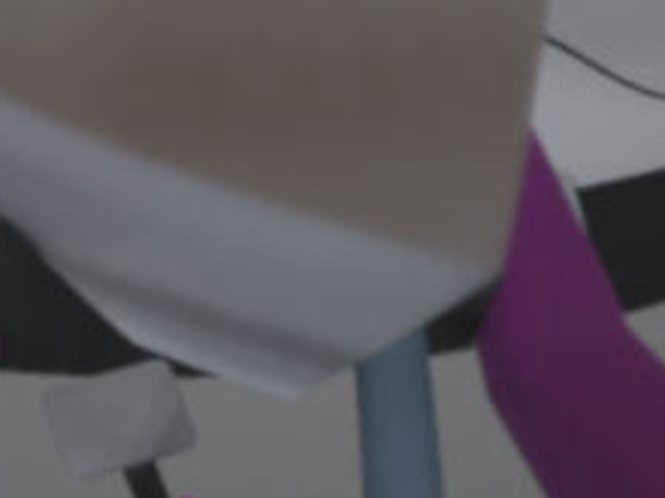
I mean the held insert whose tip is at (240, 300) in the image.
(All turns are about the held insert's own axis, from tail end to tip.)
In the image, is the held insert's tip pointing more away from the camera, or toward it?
away
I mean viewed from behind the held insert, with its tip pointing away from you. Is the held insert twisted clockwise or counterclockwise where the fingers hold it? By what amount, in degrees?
20.9° clockwise
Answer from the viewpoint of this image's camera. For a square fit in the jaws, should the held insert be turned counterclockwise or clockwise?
counterclockwise
